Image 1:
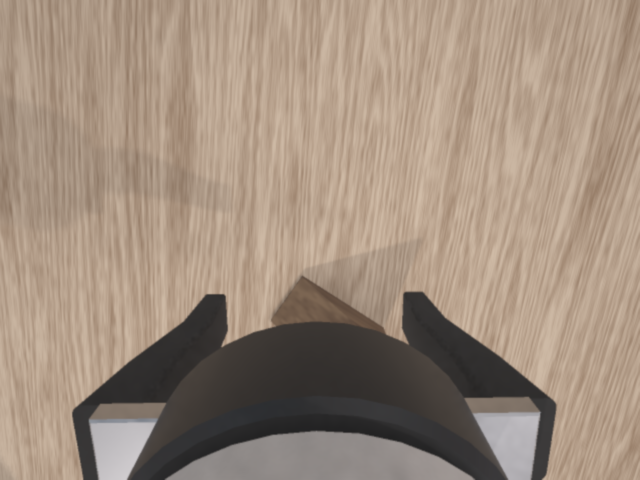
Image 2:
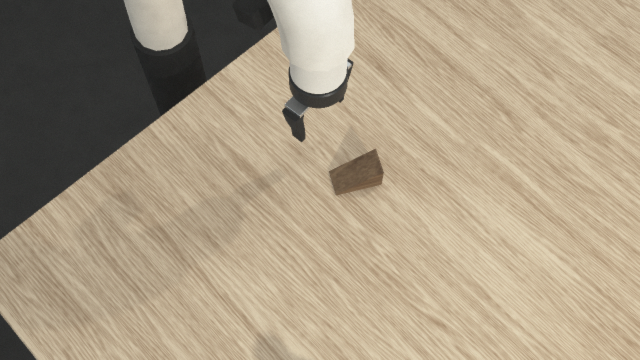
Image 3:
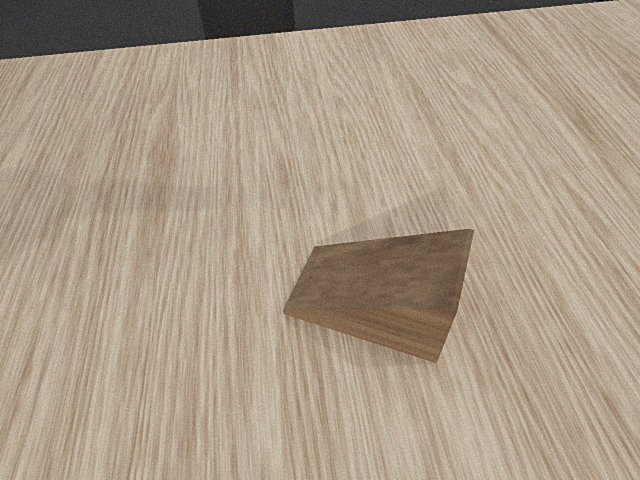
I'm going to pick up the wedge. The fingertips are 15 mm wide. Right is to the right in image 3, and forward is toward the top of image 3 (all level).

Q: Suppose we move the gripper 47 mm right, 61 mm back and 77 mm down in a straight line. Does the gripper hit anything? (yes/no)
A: no
